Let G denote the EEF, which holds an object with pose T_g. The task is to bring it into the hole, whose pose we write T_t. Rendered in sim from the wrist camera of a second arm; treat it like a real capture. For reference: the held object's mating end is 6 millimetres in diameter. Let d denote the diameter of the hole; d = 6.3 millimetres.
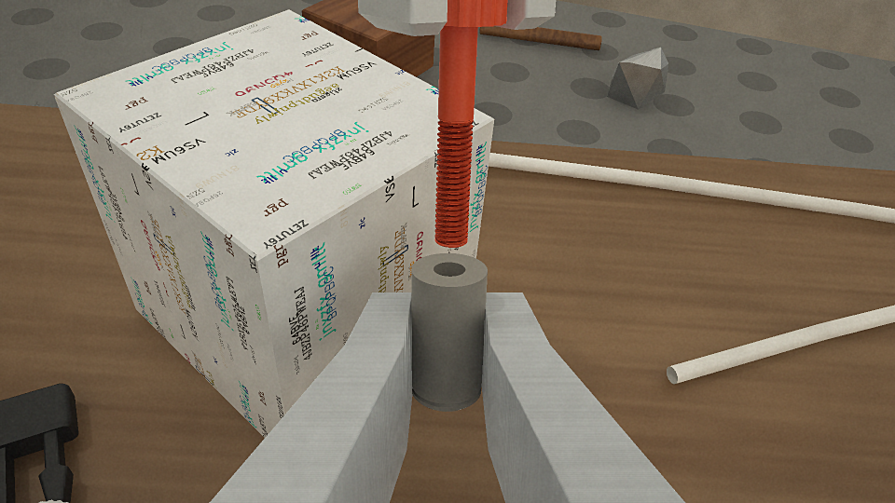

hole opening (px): (449, 269)
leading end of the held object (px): (451, 241)
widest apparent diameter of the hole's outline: 32 px
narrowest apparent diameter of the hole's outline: 14 px
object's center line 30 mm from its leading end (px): (457, 67)
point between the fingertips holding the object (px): (457, 27)
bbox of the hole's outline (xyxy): [433, 262, 465, 276]
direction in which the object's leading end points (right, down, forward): [-0.03, 0.91, 0.42]
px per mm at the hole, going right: 5.1

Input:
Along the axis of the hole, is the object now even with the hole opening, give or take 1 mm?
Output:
no
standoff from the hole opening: 10.7 mm
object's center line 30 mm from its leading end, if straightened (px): (455, 67)
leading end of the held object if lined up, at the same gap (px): (450, 218)

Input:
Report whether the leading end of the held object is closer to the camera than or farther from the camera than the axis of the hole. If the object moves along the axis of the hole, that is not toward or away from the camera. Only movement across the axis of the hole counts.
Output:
closer

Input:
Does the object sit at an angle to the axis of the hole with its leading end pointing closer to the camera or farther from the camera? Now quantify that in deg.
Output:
0 deg

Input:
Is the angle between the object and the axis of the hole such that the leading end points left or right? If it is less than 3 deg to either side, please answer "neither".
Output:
neither

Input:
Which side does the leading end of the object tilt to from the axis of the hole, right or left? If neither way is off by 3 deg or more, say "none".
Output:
none
